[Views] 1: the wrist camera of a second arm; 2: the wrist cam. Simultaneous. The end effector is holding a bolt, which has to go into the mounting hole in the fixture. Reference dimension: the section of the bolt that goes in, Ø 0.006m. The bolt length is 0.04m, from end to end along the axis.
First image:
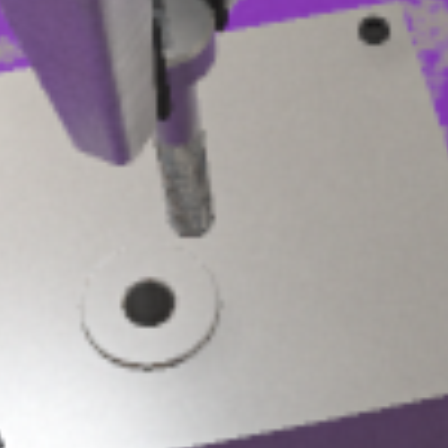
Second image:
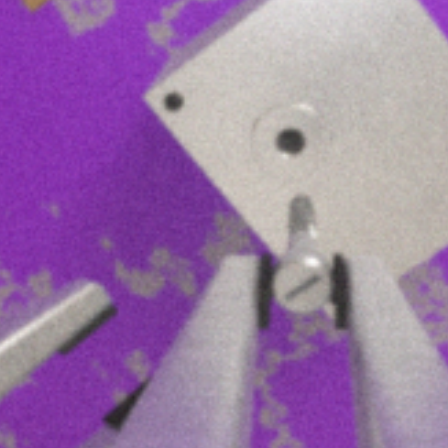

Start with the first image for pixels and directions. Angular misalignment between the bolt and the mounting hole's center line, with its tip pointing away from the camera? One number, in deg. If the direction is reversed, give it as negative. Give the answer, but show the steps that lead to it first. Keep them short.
Tip at (191, 219)
30 mm back along its center line: (169, 78)
If it were straight, that would be at (172, 81)
The difference has a component of 3.0 px away from the camera
At about 7.21 px/mm, that's 3.0 / 7.21 = 0.4 mm
Its rear end leans asin(0.4 / 30) = 1° that way, so its tip points towards the camera
=> -1

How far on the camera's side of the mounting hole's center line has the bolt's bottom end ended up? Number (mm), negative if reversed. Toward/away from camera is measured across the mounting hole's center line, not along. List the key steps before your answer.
The first image: tip at (191, 219), mounting hole at (149, 303)
The second image: tip at (301, 206), mounting hole at (290, 142)
Let g be the gap along the axis, d the offset away from the first image's camera, and s the offset to the right in the first image
s ≈ 7.5 mm
In the first image it looks 9.3 mm out along the axis: 0.48 g + 0.88 d - 0.03 s = 9.3
In the second image it looks 14.3 mm out along the axis: 0.31 g - 0.6 d + 0.73 s = 14.3
Solving: g = 24.0 mm, d = -2.3 mm
=> +2.3

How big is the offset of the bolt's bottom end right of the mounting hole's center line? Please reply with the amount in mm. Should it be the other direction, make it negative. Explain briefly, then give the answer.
Tip at (191, 219), mounting hole at (149, 303)
Gap along the axis ≈ 23.8 mm
Pushed straight in, it lands at (204, 306)
Its miss has a component of 53.5 px right
Scale that way ≈ 7.09 px/mm
Offset = 53.5 / 7.09 = 7.5 mm
=> +7.5
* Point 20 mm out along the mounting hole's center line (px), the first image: (134, 231)
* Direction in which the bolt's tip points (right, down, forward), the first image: [0.03, 0.59, 0.80]
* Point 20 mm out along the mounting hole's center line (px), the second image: (289, 170)
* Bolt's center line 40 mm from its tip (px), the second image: (302, 287)
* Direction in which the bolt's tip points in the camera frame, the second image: [-0.02, -0.18, 0.98]
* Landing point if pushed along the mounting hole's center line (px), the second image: (301, 170)
